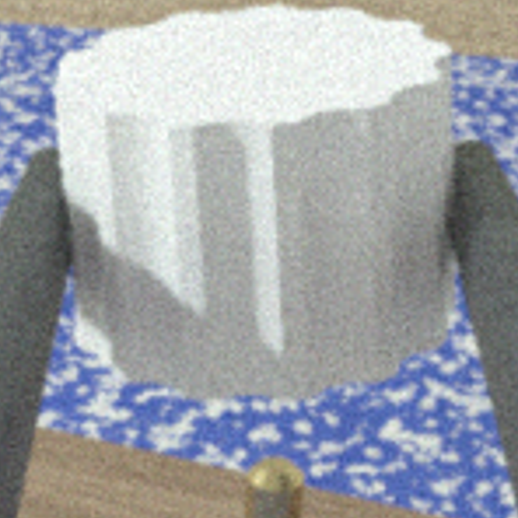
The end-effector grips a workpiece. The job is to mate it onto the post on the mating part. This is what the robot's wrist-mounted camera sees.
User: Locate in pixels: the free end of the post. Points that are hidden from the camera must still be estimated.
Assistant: (276, 465)
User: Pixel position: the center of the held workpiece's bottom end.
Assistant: (265, 315)
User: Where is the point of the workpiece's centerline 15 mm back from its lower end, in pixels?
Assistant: (256, 153)
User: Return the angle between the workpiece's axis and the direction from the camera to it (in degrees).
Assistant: 65
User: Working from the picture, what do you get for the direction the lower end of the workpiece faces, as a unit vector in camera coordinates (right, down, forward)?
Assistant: [0.06, 0.94, 0.35]
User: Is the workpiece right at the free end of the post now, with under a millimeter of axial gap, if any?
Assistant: no
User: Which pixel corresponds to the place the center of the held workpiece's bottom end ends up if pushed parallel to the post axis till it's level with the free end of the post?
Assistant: (257, 439)
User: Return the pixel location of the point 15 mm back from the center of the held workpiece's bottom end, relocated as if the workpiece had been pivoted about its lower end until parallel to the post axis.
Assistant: (276, 157)
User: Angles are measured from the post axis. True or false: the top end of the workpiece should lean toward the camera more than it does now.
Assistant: True
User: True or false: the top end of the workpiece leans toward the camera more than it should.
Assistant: False
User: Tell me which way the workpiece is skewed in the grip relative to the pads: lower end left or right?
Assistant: right
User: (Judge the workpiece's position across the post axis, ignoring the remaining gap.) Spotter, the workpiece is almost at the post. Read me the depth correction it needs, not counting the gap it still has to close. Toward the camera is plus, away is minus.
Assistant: +4.0 mm
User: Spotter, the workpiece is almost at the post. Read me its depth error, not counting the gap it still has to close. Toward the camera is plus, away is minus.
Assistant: -4.0 mm
